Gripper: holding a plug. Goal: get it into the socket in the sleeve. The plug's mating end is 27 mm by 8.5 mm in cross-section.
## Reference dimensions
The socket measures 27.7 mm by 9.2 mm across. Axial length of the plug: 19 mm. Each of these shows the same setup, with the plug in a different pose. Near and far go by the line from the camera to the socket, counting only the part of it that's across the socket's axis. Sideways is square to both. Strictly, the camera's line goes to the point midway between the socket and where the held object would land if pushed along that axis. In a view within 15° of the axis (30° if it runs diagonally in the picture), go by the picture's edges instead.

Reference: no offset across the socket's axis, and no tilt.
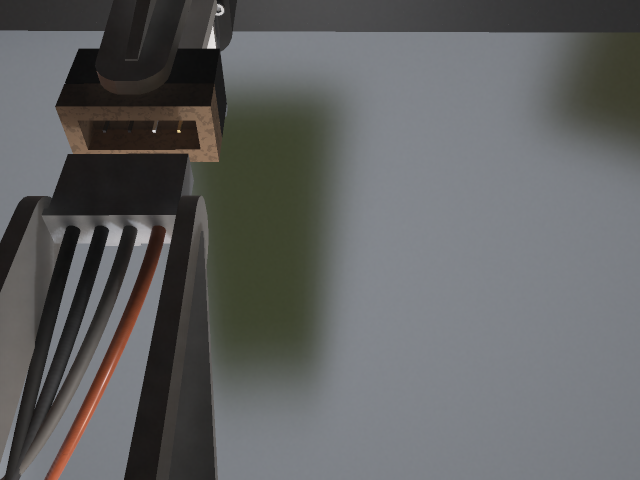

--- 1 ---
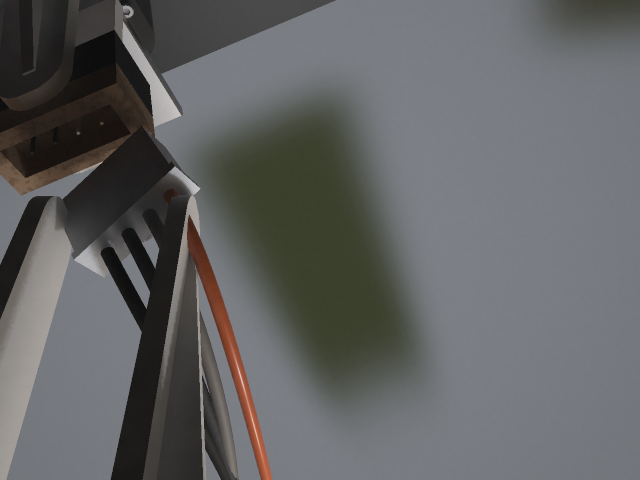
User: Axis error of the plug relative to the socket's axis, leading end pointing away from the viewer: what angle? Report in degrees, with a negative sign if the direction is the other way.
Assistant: 8
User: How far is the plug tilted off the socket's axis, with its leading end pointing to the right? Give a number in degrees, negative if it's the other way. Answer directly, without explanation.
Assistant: -16
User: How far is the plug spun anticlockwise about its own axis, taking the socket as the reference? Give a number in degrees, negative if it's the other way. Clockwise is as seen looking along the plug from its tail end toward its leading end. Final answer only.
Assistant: 11
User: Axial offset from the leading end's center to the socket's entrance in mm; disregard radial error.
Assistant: 8.1 mm

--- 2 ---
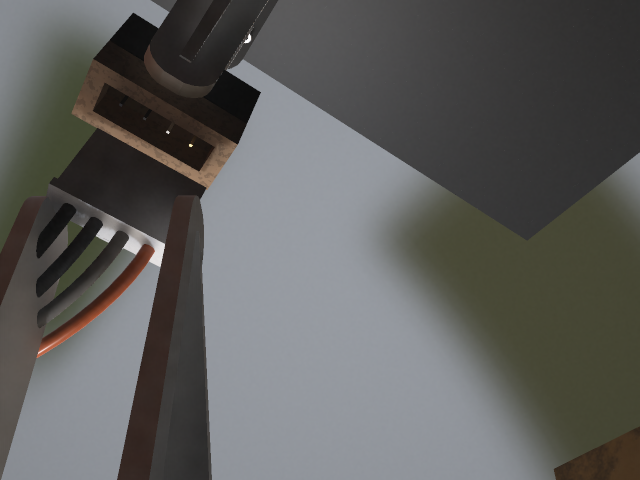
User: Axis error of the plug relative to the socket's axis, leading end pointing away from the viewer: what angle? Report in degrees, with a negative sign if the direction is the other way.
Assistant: -8
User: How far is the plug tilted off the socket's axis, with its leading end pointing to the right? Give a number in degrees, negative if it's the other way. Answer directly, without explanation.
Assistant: 2
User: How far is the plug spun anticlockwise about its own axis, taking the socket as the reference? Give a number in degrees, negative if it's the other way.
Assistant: 4
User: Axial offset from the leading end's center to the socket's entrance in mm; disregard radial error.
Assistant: 7.2 mm

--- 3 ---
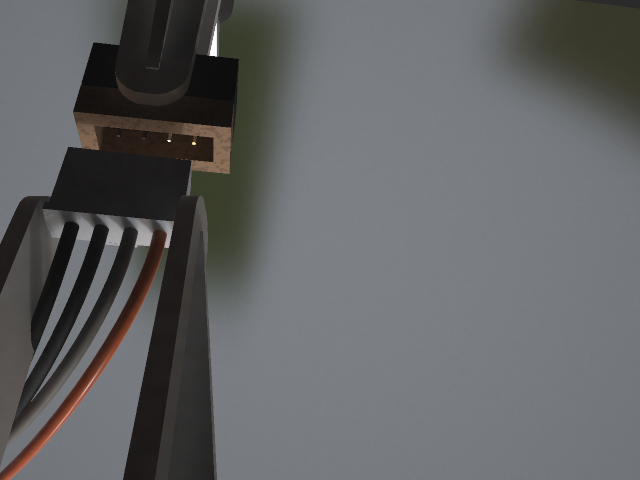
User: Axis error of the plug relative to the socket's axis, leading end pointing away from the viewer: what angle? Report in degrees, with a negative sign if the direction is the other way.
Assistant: 7
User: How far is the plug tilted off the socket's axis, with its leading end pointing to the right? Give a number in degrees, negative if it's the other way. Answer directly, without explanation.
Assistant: 1
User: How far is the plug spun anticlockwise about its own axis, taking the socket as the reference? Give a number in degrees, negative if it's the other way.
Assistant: -2
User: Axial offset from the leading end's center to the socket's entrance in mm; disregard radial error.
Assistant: 9.4 mm
